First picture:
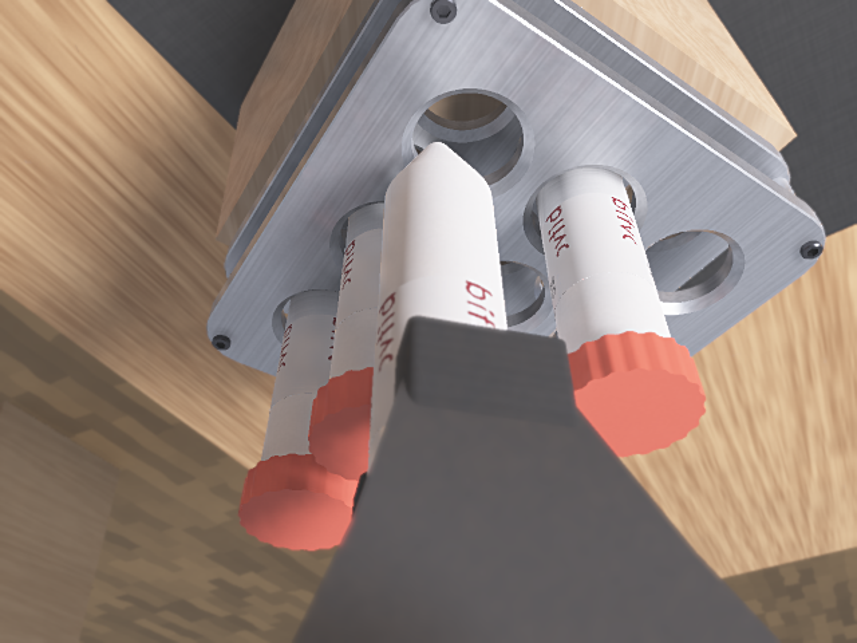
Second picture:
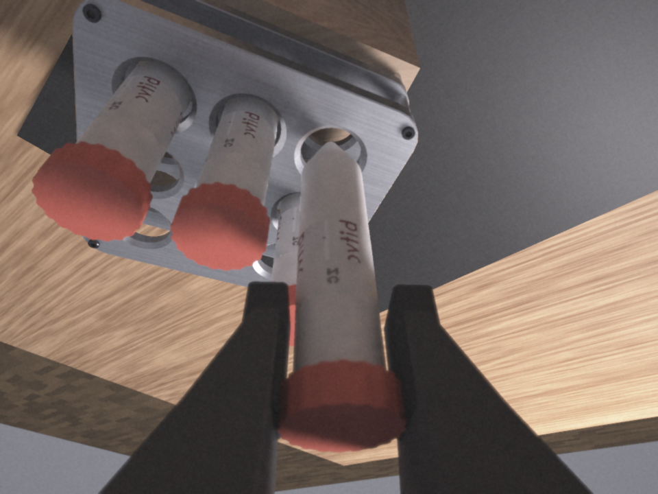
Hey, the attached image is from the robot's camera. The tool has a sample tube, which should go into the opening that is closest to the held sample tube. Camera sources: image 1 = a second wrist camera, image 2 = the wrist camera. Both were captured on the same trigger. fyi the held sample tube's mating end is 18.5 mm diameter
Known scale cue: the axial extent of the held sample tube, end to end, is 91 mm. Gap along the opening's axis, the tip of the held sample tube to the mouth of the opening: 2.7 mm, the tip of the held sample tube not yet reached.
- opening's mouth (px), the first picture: (467, 149)
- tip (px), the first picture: (437, 152)
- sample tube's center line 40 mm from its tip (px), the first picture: (440, 298)
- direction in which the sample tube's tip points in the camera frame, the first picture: [-0.01, -0.70, 0.71]
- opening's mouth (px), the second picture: (330, 158)
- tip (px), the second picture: (330, 147)
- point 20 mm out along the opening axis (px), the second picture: (330, 194)
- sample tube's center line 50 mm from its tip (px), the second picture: (334, 259)
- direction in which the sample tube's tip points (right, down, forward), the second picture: [-0.02, -0.72, 0.70]
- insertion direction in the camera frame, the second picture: [0.00, -0.72, 0.70]
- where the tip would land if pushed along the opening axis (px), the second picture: (330, 143)
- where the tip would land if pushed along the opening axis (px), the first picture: (436, 144)
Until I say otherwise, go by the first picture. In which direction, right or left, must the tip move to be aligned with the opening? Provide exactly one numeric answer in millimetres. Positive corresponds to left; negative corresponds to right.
-6
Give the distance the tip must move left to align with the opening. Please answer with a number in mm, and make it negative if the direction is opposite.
-6
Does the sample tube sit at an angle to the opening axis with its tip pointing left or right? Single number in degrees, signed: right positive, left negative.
-0.4
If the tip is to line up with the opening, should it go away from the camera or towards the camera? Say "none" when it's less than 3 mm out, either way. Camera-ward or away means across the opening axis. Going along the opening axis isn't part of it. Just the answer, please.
none
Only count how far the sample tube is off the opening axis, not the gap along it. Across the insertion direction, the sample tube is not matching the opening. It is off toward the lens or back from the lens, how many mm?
Toward the lens, 1 mm.
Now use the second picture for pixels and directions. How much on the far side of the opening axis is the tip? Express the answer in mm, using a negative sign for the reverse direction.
-6
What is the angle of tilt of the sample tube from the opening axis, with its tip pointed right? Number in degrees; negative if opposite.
-1.2
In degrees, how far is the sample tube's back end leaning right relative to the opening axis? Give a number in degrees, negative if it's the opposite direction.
1.2
